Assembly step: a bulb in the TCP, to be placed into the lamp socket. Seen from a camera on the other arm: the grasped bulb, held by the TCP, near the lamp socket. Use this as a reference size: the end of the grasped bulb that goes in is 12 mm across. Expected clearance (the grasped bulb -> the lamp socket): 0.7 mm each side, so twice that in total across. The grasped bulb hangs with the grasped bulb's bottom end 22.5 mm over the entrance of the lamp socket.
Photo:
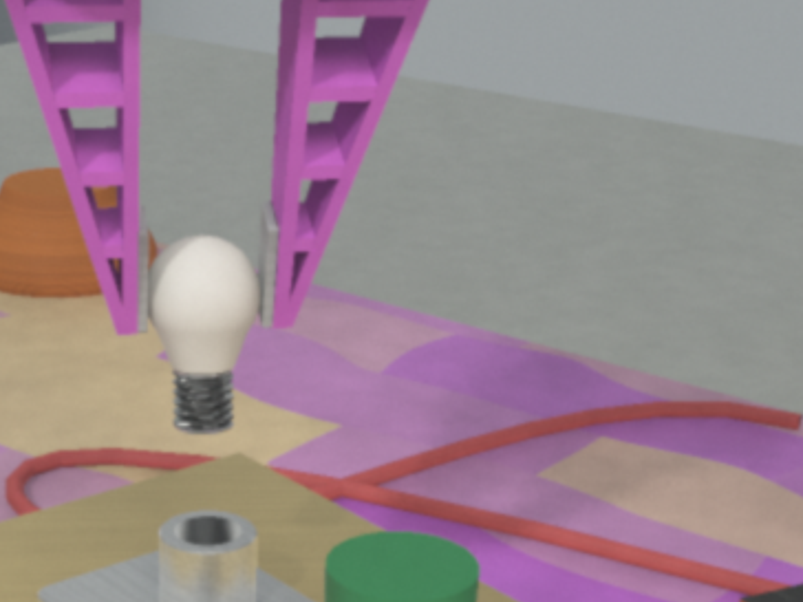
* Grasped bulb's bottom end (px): [203, 426]
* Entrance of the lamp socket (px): [207, 530]
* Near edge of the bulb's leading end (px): [203, 435]
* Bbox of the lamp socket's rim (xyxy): [174, 516, 241, 545]
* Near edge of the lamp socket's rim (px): [207, 545]
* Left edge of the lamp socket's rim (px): [174, 530]
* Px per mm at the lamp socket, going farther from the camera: 2.2
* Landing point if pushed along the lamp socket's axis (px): [203, 531]
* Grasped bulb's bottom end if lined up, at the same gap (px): [207, 425]

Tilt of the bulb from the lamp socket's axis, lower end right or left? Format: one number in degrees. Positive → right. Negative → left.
0

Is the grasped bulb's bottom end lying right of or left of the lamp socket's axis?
Left

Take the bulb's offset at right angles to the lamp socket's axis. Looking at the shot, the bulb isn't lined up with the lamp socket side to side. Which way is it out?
Left

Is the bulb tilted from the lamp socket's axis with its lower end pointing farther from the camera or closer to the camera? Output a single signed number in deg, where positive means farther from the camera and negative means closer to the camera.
-6

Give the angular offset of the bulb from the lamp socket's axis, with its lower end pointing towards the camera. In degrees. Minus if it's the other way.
6
